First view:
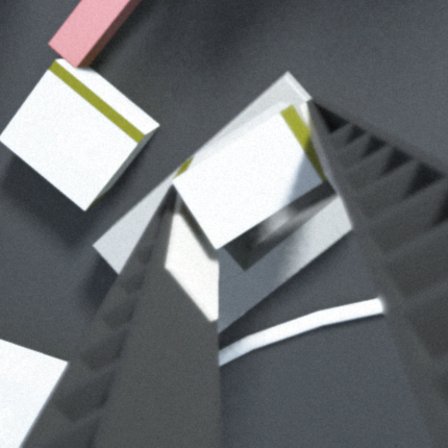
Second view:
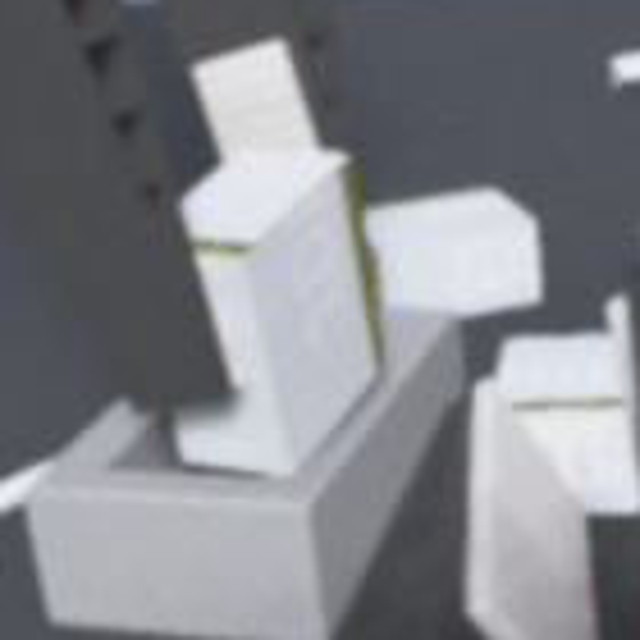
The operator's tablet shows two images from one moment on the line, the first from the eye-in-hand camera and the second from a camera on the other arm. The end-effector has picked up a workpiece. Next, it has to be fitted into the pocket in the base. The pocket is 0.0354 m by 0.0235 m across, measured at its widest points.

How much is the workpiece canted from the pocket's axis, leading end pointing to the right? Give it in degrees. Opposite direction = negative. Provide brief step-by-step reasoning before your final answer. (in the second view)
Leading end at [288, 410]
30 mm back along its center line: [245, 209]
If it were straight, that would be at [260, 195]
The difference has a component of 17.2 px to the left
At about 7.85 px/mm, that's 17.2 / 7.85 = 2.2 mm
Its back end leans asin(2.2 / 30) = 4° that way, so its leading end points to the right
Answer: 4

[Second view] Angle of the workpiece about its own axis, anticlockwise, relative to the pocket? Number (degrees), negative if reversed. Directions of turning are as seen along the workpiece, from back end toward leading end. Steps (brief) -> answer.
Across its leading end, its midline runs from [236, 403] to [341, 416]
Matched to the pocket, that would run from [232, 408] to [345, 411]
So it's rolled about 9° clockwise
Answer: -9

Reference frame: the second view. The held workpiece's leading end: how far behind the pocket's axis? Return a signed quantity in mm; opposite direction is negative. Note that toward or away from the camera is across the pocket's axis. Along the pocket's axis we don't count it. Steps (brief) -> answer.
The second view: leading end at [288, 410], pocket at [232, 418]
The first view: leading end at [248, 160], pocket at [265, 197]
Let g be the gap along the axis, d the offset away from the second view's camera, and s the offset to the right in the second view
s ≈ 7.8 mm
In the second view it looks 0.0 mm out along the axis: 0.92 g + 0.38 d - 0.01 s = 0.0
In the first view it looks -7.9 mm out along the axis: 0.27 g + 0.95 d - 0.18 s = -7.9
Solving: g = 3.3 mm, d = -7.8 mm
Answer: -7.8

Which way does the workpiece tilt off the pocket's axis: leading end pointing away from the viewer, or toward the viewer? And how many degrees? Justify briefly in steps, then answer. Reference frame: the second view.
If it were straight, the workpiece would be seen about 67° from end-on
It's seen about 59° from end-on
Its back end leans 67 - 59 = 8° toward the viewer, so its leading end points away from the viewer
Answer: Away, 8°
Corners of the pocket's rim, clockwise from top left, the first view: [185, 205], [287, 118], [349, 188], [244, 271]
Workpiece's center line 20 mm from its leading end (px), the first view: [251, 170]
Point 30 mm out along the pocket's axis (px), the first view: [256, 235]
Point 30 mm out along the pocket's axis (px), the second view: [202, 212]
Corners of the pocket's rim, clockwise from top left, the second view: [101, 469], [205, 368], [351, 372], [263, 478]
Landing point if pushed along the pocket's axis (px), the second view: [291, 432]
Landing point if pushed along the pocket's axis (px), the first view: [249, 157]

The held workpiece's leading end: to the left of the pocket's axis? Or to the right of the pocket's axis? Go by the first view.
Left

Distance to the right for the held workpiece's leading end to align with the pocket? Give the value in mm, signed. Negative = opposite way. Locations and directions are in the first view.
4.2
